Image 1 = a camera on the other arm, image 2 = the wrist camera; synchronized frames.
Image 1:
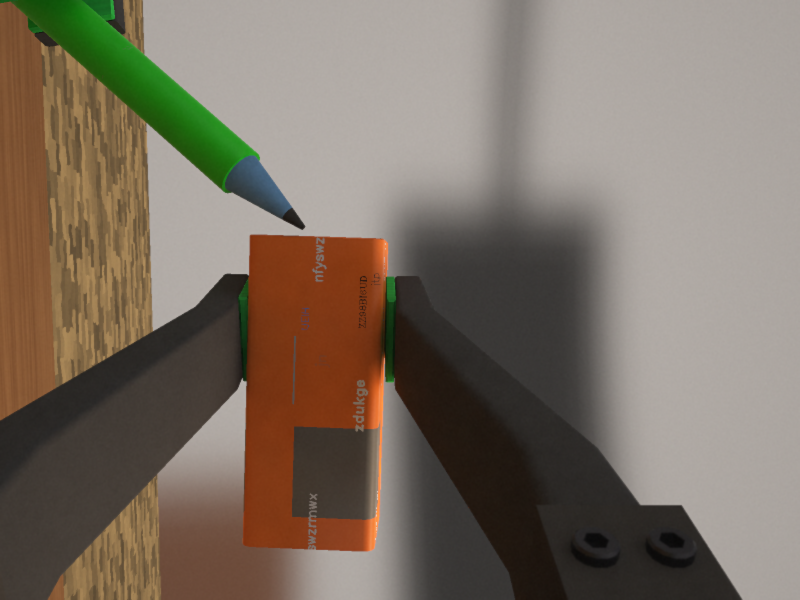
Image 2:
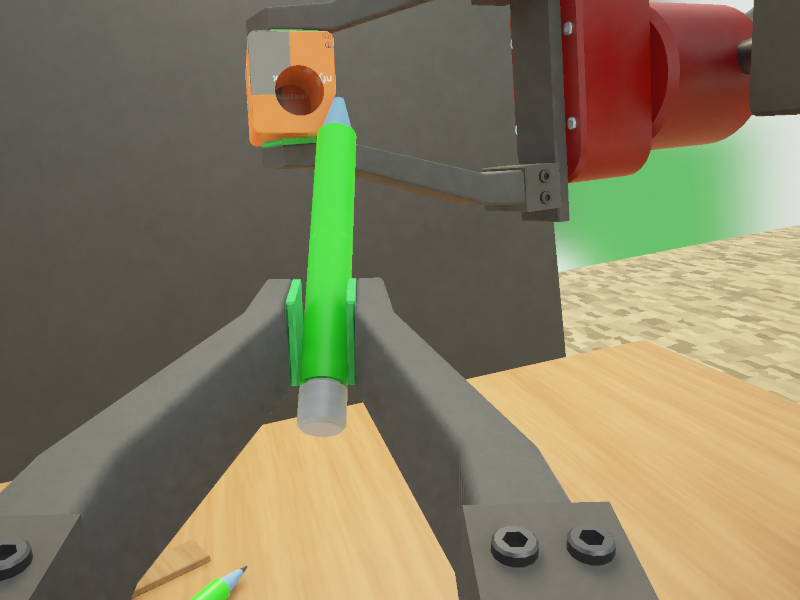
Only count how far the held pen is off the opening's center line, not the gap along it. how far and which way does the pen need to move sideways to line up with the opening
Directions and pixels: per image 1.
1.8 mm right
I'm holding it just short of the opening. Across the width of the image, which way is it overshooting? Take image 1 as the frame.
To the left.
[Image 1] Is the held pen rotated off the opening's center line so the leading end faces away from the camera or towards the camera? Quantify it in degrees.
Towards, 24°
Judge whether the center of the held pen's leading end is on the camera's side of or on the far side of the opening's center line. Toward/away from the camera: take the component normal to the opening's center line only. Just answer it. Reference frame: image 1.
Camera's side
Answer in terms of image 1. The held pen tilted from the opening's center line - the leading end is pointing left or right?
Right
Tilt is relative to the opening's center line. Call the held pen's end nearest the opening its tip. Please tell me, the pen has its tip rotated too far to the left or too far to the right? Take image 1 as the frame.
Too far to the right.
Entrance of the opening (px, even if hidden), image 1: (311, 237)
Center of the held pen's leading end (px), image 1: (303, 228)
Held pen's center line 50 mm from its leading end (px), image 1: (139, 83)
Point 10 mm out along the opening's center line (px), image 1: (313, 193)
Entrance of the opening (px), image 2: (299, 90)
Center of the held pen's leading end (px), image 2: (339, 89)
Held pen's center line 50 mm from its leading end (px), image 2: (332, 227)
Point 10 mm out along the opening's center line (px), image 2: (302, 85)
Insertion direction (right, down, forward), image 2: [-0.22, -0.15, 0.96]
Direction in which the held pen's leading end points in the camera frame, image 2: [-0.01, -0.86, 0.51]
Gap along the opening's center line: 1.6 mm
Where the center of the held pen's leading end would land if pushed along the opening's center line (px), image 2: (338, 90)
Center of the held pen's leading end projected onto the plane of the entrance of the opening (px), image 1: (303, 235)
